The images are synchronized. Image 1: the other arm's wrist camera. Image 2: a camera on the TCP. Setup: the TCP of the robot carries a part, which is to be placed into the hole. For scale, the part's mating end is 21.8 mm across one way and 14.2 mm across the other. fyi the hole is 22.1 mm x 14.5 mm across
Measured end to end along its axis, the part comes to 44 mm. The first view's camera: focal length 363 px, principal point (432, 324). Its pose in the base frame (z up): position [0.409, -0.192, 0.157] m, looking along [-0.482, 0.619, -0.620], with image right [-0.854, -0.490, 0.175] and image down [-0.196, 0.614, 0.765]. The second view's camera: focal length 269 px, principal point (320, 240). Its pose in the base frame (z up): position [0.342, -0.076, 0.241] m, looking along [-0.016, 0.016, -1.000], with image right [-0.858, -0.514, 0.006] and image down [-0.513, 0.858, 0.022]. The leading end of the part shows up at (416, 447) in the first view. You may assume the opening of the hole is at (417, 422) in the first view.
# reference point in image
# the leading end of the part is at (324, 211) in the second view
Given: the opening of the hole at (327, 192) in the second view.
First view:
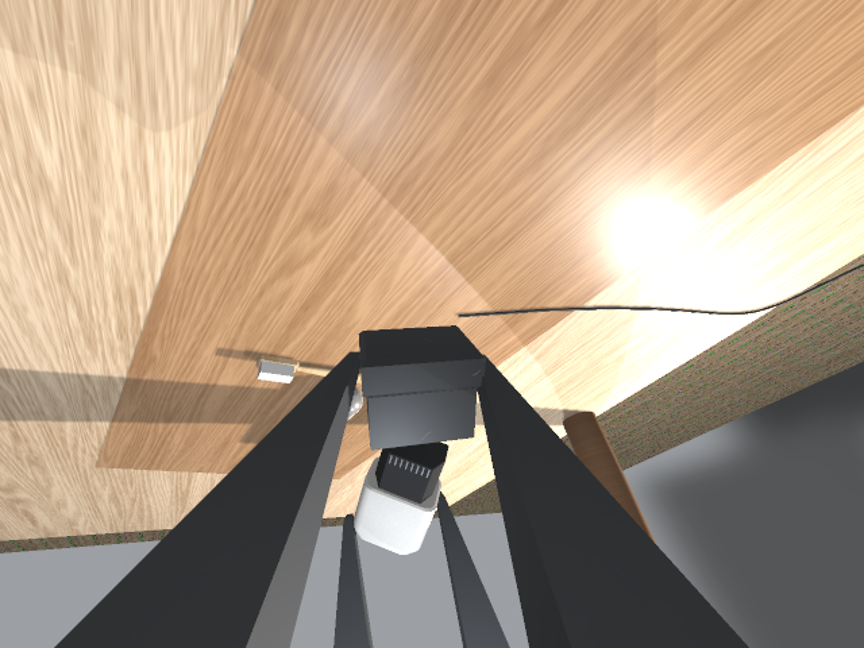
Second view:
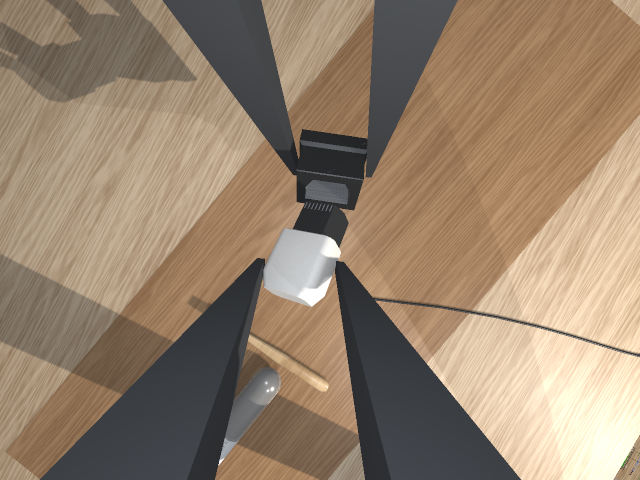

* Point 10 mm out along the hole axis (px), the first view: (417, 448)
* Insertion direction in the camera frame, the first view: [0.01, -0.95, -0.31]
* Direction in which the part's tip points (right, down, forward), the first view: [0.27, -0.88, -0.38]
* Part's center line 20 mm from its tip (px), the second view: (309, 247)
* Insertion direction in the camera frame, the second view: [0.12, -0.85, 0.51]
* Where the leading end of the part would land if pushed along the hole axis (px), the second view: (327, 194)
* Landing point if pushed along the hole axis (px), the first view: (416, 419)
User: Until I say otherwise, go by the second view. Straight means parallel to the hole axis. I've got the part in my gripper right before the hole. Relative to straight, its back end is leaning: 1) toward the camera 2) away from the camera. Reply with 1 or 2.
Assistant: 2
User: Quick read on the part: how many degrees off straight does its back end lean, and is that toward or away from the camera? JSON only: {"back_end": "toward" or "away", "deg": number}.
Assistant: {"back_end": "away", "deg": 8}
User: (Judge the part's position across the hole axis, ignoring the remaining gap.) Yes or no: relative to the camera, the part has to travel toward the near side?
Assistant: Yes
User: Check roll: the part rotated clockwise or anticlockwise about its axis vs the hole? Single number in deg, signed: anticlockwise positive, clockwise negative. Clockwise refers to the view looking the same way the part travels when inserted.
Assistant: 23
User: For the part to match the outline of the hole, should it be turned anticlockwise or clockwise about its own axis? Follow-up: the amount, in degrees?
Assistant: 23 degrees clockwise
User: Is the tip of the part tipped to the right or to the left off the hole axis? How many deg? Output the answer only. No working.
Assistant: 14 degrees right
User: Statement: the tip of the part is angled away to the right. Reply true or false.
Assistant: true
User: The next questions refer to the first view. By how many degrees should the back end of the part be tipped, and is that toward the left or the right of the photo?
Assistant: 15°, toward the right.
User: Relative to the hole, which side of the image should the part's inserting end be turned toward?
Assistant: Left
